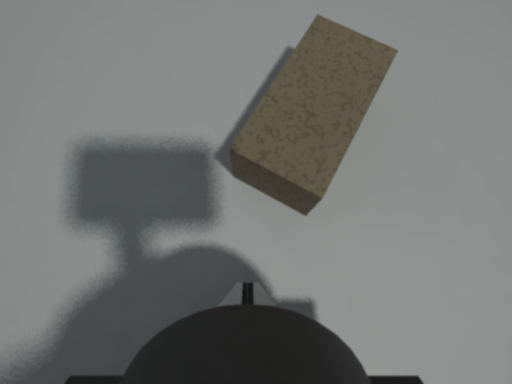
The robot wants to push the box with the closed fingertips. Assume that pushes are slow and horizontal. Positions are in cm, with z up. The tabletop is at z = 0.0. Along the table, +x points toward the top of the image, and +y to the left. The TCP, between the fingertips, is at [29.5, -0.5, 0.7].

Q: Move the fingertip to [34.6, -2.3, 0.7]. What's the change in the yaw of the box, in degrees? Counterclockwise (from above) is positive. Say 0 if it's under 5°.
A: 0
